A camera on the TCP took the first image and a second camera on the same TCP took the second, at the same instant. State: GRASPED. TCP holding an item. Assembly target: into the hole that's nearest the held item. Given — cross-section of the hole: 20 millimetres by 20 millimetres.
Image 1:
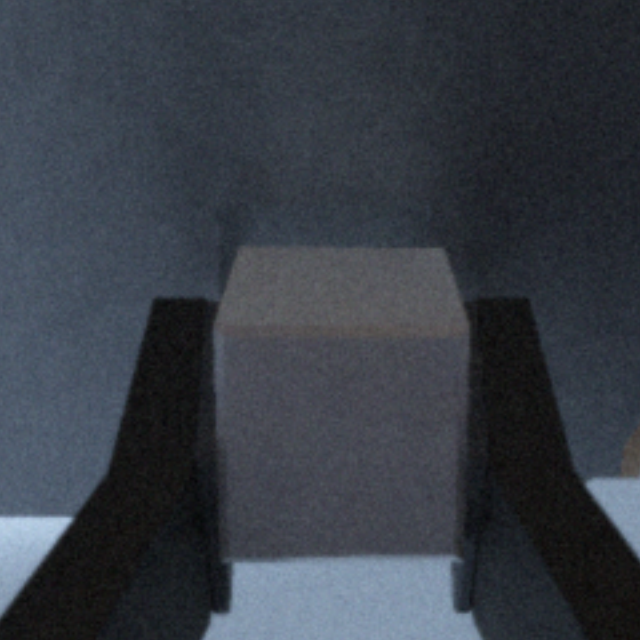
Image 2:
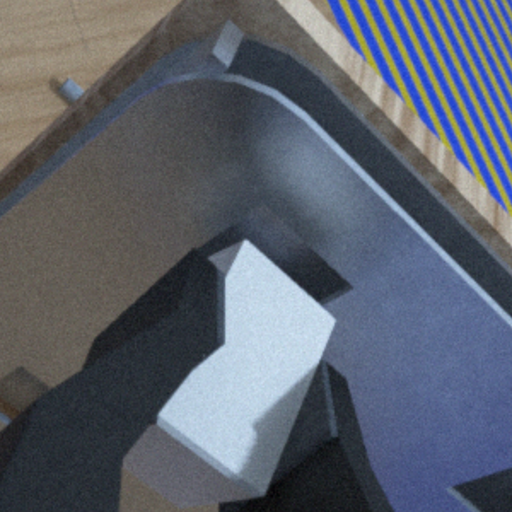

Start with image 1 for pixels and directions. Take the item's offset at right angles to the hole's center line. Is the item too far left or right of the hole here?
right
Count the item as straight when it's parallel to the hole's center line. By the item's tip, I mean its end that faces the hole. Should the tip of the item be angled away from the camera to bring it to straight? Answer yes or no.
no
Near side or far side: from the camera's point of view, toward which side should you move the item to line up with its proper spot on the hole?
Near side
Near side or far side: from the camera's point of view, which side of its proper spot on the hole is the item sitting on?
Far side
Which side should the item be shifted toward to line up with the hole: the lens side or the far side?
the lens side
